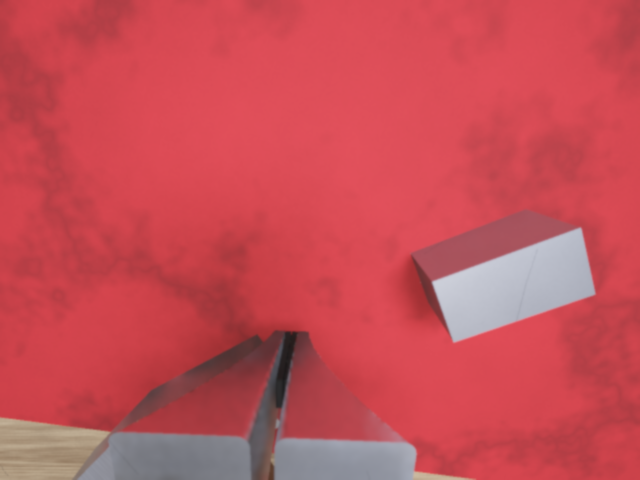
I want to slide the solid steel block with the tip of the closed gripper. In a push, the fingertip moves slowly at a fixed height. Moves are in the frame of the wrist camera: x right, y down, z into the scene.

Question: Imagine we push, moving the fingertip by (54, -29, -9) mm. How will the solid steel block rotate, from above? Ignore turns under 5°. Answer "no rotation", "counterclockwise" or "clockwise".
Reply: clockwise
